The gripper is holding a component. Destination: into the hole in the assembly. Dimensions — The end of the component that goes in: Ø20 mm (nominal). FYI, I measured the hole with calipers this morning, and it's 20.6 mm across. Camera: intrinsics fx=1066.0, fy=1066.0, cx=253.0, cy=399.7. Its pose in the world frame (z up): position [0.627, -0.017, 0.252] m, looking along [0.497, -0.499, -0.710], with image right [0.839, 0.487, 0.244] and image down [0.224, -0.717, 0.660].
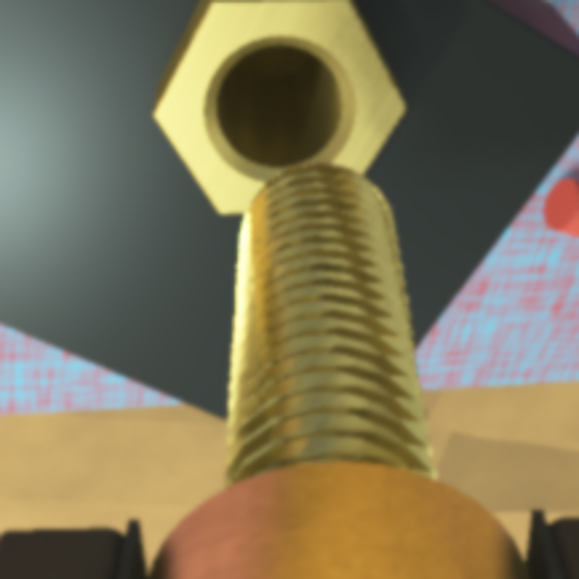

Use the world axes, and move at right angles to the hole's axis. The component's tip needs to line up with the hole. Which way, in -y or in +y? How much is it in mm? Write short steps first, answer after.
Move right ≈ -3.3 mm, along [0.77, 0.61, 0.20]
Move away from the camera ≈ -2.1 mm, along [0.59, -0.79, 0.16]
y: -3.3 × 0.61 + -2.1 × -0.79 = -0.4 mm
So: -y, 0.4 mm
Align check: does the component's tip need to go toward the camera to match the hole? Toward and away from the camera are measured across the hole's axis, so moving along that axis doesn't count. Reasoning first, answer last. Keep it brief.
Tip at (317,229), hole at (279,112)
Gap along the axis ≈ 38.4 mm
Pushed straight in, it lands at (301,122)
Its miss has a component of 12.5 px away from the camera
Scale that way ≈ 6.0 px/mm
Offset = 12.5 / 6.0 = 2.1 mm
So: yes
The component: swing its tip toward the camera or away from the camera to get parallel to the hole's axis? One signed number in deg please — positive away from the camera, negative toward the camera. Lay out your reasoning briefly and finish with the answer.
Tip at (317,229)
50 mm back along its center line: (329,472)
If it were straight, that would be at (354,468)
The difference has a component of 1.2 px away from the camera
At about 8.22 px/mm, that's 1.2 / 8.22 = 0.1 mm
Its tail end leans asin(0.1 / 50) = 0° that way
So: 0
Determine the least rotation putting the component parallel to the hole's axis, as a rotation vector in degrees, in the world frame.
[-2, 2, 0]
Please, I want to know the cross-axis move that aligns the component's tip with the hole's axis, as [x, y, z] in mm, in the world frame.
[-3.7, -0.3, -1.0]
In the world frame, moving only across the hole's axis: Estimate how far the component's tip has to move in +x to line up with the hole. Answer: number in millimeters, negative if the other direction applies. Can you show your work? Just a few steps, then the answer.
Move right ≈ -3.3 mm, along [0.77, 0.61, 0.20]
Move away from the camera ≈ -2.1 mm, along [0.59, -0.79, 0.16]
x: -3.3 × 0.77 + -2.1 × 0.59 = -3.8 mm
So: -3.8
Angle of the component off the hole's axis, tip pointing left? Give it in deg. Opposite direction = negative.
-3
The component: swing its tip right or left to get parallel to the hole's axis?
left
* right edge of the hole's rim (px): (343,103)
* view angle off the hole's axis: 21°
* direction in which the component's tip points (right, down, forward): [0.03, -0.59, 0.81]
